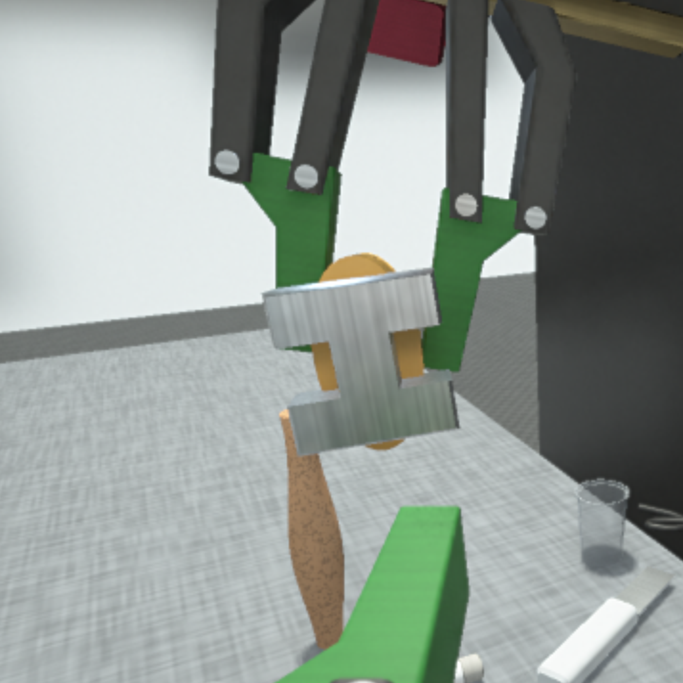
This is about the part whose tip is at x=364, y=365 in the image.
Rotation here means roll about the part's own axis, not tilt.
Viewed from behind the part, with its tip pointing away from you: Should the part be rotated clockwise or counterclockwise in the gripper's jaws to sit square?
counterclockwise

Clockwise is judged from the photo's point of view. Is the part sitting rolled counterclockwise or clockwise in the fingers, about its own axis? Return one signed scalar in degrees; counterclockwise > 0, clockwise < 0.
17

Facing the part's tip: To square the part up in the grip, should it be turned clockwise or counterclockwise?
clockwise

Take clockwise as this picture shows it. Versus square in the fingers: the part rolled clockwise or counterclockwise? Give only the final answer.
counterclockwise
